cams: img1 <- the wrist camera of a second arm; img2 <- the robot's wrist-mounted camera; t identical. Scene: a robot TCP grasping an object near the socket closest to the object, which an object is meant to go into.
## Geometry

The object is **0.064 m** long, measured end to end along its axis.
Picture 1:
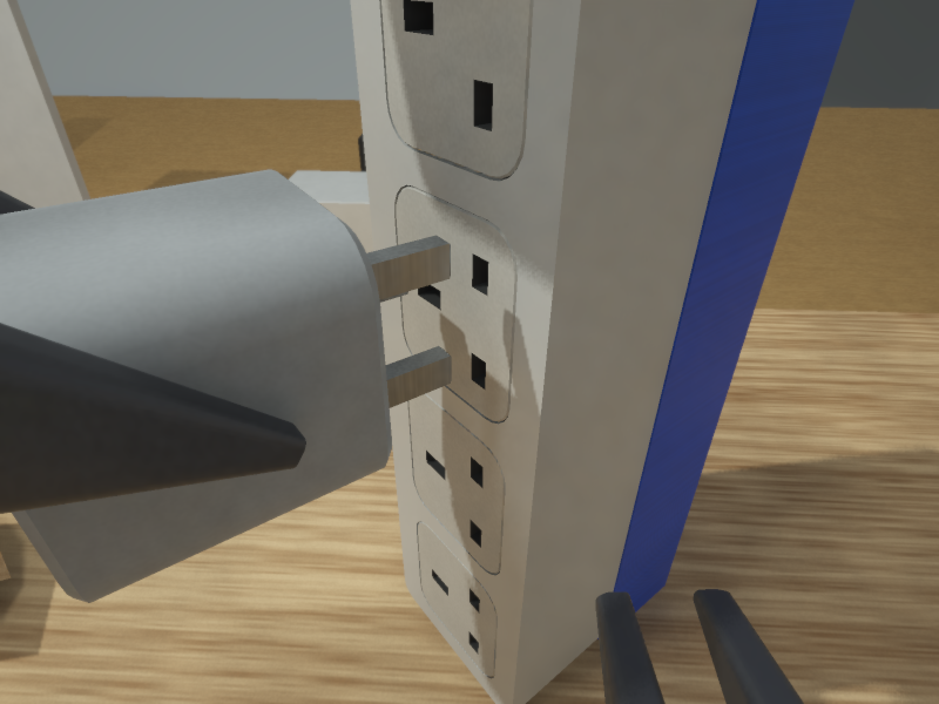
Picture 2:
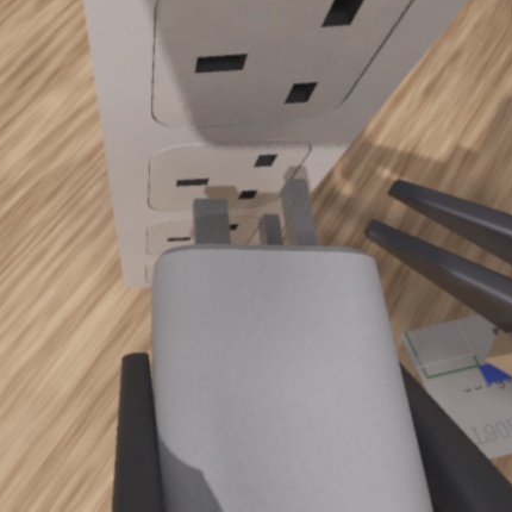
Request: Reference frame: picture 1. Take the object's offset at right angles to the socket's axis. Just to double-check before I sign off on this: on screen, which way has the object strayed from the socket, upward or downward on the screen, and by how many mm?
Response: Upward, 4.9 mm
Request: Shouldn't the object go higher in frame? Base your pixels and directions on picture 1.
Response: No
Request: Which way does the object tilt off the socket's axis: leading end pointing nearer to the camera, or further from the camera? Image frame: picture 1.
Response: nearer
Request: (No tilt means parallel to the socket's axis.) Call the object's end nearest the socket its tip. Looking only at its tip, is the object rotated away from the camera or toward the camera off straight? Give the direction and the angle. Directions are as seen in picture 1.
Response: Toward the camera, 3°
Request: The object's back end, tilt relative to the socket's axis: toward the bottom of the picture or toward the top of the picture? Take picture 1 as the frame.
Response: up
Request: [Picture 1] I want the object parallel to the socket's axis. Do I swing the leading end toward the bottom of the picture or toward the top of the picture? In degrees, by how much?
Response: 2 deg up
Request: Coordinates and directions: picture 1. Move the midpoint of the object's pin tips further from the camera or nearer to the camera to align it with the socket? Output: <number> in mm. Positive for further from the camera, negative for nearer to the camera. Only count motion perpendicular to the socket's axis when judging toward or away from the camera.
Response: 6.2
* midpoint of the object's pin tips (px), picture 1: (418, 291)
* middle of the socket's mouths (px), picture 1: (449, 306)
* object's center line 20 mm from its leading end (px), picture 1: (318, 322)
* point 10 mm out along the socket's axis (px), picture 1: (409, 322)
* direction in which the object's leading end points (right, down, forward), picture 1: [0.82, -0.32, 0.47]
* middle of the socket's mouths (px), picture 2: (220, 181)
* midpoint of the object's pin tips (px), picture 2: (239, 201)
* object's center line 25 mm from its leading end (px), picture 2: (250, 305)
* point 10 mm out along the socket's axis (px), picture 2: (225, 215)
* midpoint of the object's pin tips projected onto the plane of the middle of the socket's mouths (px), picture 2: (234, 168)
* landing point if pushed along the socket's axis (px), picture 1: (456, 278)
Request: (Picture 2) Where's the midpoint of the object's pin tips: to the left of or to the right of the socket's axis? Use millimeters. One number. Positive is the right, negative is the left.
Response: 4.0
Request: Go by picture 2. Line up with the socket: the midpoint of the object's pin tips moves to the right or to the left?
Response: left
